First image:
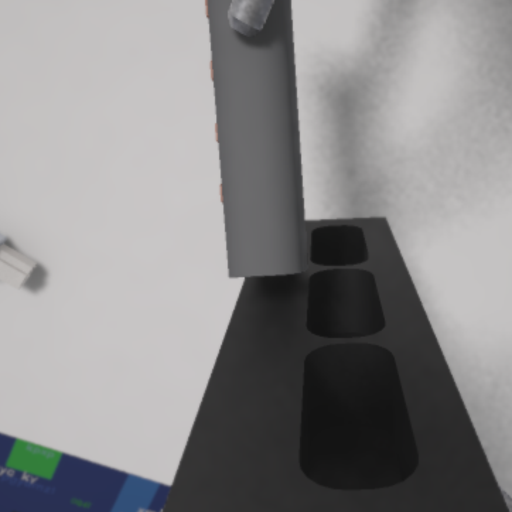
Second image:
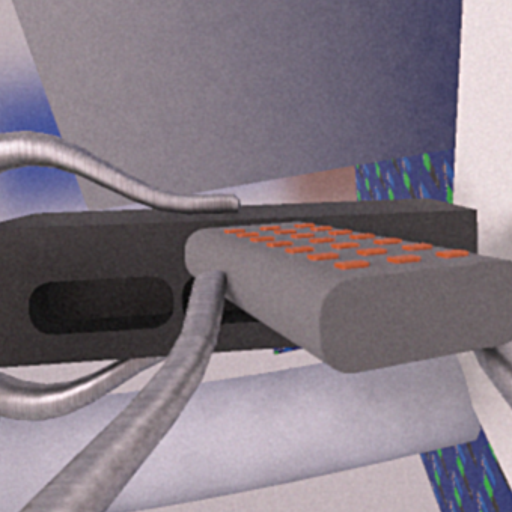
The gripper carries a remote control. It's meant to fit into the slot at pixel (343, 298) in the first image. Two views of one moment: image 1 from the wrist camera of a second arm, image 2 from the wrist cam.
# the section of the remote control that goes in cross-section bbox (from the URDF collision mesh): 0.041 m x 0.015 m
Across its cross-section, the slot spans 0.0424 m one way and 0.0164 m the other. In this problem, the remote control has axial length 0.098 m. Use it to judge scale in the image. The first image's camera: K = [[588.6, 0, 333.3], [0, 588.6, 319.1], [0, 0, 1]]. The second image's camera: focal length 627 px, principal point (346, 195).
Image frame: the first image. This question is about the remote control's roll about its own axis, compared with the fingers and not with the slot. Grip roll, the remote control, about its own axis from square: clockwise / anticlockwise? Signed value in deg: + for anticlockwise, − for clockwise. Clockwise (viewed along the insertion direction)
0
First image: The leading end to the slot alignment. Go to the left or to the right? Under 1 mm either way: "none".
right
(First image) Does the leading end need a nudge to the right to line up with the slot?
yes
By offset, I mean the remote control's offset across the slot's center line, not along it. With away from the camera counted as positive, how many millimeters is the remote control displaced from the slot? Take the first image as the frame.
2.0 mm
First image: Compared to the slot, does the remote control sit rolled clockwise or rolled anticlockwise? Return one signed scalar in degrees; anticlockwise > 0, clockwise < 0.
0
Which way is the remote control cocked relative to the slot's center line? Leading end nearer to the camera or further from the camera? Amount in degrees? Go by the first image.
nearer, 18°
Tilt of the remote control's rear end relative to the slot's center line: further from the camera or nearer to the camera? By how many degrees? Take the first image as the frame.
further, 18°
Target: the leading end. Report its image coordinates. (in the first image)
(272, 273)
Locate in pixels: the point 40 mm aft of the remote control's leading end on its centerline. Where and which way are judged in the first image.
(260, 91)
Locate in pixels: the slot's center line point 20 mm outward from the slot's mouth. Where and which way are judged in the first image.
(340, 211)
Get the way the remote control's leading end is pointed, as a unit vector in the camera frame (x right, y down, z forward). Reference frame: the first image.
[0.06, 0.99, 0.11]
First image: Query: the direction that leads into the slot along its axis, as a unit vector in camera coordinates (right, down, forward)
[0.04, 0.92, 0.40]
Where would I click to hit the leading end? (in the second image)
(253, 249)
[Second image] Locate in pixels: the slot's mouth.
(250, 296)
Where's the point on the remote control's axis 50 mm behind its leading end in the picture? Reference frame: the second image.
(318, 272)
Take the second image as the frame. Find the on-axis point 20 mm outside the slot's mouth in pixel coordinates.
(250, 312)
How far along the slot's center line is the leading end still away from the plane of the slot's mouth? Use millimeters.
6.3 mm
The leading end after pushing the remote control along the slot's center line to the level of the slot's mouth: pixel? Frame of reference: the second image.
(253, 246)
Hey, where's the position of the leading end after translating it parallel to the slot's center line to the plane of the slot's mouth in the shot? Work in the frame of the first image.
(275, 299)
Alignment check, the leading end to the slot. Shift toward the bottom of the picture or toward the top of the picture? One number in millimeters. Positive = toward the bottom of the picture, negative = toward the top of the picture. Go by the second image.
15.8
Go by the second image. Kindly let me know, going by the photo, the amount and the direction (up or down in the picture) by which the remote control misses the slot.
Up, 15.8 mm
